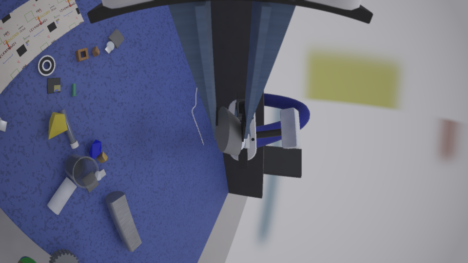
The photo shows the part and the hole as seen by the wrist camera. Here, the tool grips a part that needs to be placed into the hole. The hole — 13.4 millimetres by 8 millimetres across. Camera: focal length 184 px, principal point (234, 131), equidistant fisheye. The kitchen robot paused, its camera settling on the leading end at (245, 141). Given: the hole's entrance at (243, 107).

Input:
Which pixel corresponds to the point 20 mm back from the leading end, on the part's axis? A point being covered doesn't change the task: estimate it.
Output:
(237, 137)
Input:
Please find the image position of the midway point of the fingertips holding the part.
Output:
(230, 134)
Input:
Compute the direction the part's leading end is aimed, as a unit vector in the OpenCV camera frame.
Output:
[0.35, 0.22, 0.91]
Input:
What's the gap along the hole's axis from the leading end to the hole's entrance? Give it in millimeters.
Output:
Hard to tell at this size: roughly 0 to 10 mm. A closer look would settle it.
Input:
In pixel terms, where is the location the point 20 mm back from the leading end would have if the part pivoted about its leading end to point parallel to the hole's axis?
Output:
(245, 139)
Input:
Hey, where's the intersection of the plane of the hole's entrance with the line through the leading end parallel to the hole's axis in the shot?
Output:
(245, 141)
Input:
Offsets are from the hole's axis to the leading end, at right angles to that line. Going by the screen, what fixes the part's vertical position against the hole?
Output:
Bring it higher
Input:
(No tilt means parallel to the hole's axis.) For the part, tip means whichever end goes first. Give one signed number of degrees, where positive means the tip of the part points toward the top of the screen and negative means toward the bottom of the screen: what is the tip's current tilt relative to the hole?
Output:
-4.9
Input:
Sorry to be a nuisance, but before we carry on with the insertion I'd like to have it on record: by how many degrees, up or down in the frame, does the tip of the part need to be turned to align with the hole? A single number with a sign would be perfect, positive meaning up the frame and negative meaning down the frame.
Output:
+4.9°
